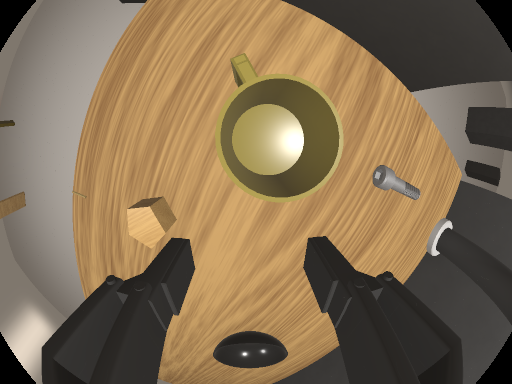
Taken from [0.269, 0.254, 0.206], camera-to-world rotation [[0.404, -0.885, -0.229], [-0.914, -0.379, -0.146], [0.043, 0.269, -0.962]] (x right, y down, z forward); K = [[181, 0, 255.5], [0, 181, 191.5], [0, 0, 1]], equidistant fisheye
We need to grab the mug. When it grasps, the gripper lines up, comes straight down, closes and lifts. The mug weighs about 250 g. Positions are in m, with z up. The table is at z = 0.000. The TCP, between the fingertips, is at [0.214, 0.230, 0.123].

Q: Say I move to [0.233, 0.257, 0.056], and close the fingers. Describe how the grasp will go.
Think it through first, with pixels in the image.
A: Open fingertips: [192, 181] and [266, 180]
Their height above the table: 0.056 m
Way in: a finger hits the mug at [271, 196].
Answer: A finger hits the mug on the way in.
